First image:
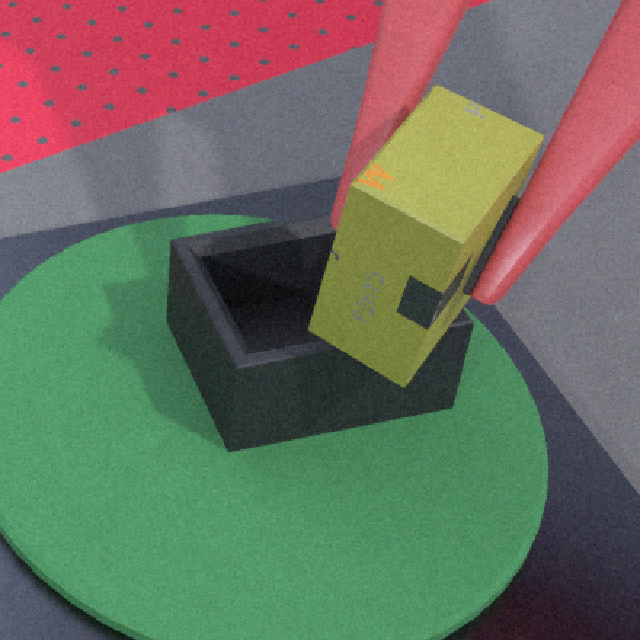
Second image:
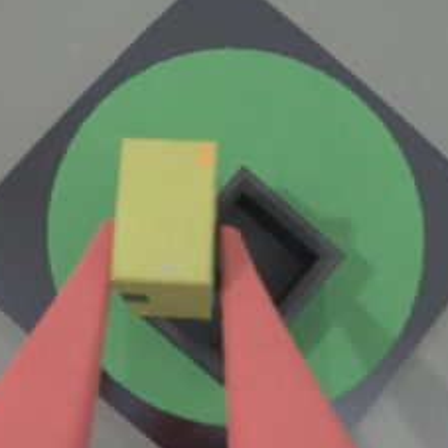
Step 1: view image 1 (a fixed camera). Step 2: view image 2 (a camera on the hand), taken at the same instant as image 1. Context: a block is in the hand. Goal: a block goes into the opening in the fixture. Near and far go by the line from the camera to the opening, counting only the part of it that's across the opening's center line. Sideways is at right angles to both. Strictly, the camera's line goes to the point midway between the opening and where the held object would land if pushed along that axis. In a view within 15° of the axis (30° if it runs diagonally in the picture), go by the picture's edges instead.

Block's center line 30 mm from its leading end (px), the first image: (436,192)
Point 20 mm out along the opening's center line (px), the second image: (255,266)
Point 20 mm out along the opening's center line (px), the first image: (328,189)
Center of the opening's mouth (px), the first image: (315,277)
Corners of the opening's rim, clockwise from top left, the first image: (200,248), (373,217), (438,308), (251,343)
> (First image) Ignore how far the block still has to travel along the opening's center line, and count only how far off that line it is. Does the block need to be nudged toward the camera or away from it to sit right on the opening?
Away from it
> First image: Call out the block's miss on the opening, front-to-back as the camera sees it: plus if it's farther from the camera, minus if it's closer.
-7.6 mm
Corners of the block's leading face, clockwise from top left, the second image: (143,204), (213,207), (208,316), (135,313)
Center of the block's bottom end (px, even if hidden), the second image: (175,259)
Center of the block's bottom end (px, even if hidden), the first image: (393,309)
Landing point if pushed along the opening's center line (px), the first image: (390,324)
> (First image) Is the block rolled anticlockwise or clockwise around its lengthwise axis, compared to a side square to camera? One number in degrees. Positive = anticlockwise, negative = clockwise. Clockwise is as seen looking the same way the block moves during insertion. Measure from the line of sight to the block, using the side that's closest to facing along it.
-13
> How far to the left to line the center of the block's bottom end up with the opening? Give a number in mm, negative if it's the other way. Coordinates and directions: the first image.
13.1
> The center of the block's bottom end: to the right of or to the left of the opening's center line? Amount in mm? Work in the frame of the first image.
Right, 13.1 mm
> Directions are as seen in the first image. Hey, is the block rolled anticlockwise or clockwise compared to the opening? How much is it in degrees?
Anticlockwise, 37 deg
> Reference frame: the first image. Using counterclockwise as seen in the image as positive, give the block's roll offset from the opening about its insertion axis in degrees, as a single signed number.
37
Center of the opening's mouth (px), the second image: (239,275)
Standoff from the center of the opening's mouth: 3.6 mm
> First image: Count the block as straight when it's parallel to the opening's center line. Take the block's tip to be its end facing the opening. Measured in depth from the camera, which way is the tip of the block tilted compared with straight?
Away from the camera
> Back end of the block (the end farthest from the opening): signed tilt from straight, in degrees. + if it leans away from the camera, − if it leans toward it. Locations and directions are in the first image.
-9°
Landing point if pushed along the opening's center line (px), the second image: (174,261)
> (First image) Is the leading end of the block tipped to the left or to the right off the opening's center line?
Left
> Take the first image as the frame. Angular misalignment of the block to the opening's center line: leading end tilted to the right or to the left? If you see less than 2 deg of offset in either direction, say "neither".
Left
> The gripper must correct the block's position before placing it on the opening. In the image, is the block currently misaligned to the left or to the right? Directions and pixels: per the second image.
To the left
